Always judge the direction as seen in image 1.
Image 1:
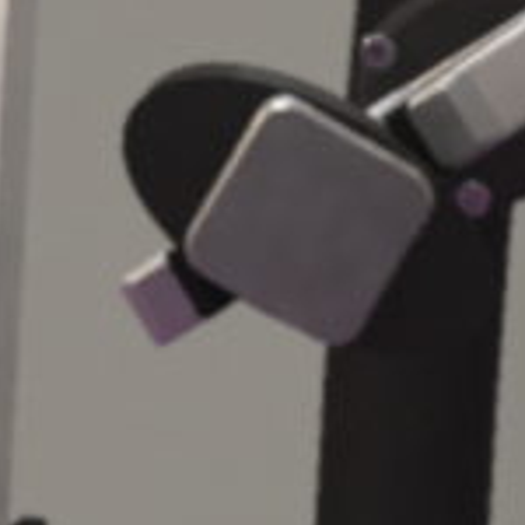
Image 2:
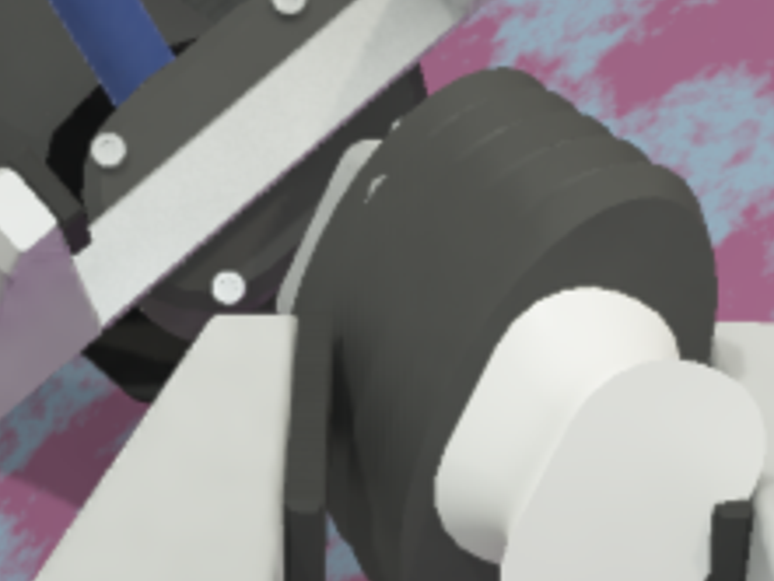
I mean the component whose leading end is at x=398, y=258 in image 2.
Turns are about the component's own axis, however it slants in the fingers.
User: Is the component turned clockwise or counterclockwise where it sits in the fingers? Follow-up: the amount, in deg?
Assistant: 25° counterclockwise
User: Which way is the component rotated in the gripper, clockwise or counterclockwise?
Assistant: counterclockwise
